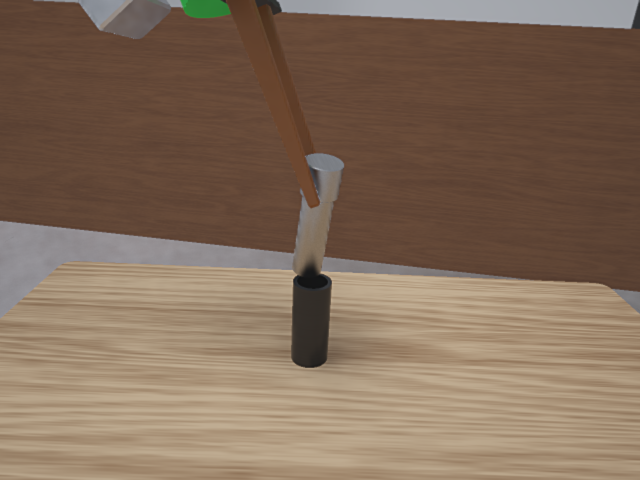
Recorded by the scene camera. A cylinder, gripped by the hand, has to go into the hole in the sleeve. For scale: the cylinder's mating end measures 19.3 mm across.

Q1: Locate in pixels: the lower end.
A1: [306, 268]

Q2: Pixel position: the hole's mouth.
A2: [312, 281]

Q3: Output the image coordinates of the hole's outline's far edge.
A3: [312, 274]

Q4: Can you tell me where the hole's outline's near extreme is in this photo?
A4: [312, 288]

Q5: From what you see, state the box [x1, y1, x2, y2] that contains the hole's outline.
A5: [297, 274, 327, 288]

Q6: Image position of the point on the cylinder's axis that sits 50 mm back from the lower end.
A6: [317, 202]

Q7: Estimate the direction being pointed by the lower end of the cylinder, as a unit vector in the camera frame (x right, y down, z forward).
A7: [-0.15, 0.82, 0.55]

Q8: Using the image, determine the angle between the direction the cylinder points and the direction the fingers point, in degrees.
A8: 34°

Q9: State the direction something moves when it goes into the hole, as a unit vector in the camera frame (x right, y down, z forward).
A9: [-0.05, 0.91, 0.40]

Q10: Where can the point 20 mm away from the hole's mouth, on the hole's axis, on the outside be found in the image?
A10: [313, 252]

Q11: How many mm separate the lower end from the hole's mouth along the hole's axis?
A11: 2 mm

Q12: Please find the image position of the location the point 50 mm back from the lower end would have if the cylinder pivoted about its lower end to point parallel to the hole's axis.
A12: [309, 196]

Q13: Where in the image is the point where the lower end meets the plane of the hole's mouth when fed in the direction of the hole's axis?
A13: [306, 271]

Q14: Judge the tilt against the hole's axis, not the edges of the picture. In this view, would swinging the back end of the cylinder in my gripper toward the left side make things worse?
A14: No

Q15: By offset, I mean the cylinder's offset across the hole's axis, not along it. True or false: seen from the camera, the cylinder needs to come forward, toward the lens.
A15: True

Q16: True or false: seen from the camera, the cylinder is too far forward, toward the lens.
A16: False

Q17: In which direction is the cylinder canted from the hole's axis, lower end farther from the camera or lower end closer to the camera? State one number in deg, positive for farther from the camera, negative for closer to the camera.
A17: 10

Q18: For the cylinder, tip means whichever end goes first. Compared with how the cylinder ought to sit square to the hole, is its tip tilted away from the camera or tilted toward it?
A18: Away from the camera

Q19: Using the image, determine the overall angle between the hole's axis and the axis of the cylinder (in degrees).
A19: 11°
